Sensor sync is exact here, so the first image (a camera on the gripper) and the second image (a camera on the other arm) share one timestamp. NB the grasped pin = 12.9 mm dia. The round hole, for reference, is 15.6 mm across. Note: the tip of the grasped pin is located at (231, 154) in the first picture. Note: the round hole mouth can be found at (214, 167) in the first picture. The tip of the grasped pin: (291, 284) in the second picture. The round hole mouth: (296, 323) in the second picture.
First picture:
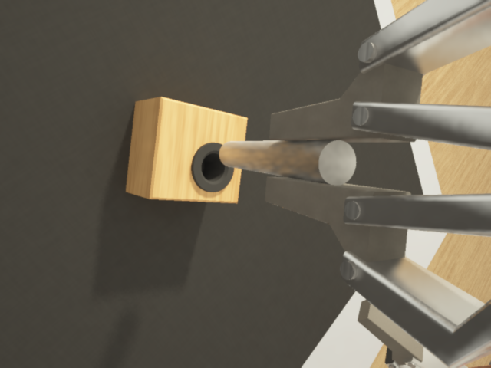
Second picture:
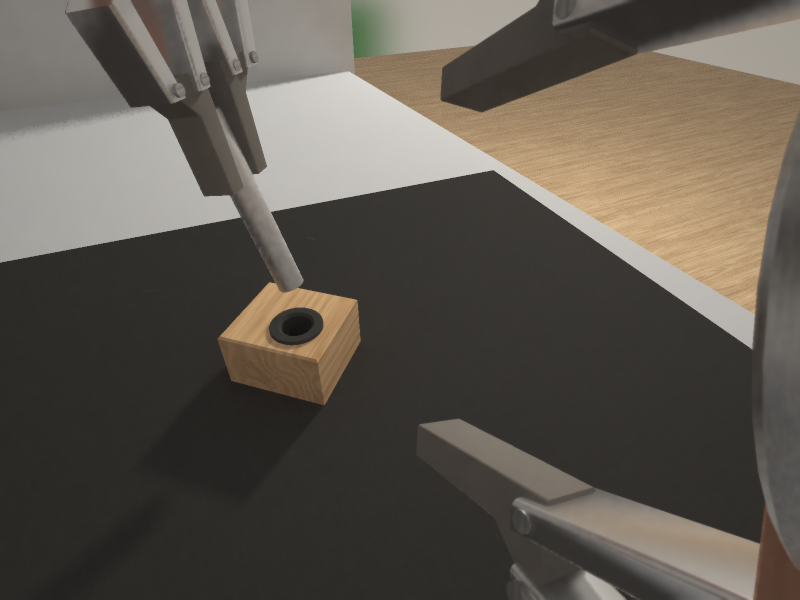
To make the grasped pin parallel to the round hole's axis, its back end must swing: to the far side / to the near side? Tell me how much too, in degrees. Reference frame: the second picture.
8° to the near side
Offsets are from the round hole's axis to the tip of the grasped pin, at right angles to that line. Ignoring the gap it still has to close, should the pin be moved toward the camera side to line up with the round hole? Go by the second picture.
Yes
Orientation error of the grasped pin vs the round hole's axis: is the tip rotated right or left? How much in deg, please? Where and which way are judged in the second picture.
14° right
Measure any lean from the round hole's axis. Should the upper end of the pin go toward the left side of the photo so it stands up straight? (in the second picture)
No
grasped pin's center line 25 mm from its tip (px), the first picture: (251, 155)
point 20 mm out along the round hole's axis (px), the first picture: (237, 170)
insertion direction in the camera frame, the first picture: [-0.63, -0.10, 0.77]
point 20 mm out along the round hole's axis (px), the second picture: (290, 292)
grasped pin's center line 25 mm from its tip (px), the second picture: (269, 241)
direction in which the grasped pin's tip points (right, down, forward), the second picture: [0.28, 0.79, 0.55]
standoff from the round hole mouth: 18.7 mm
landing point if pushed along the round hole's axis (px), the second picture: (296, 313)
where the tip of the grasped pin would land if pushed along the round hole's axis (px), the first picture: (210, 152)
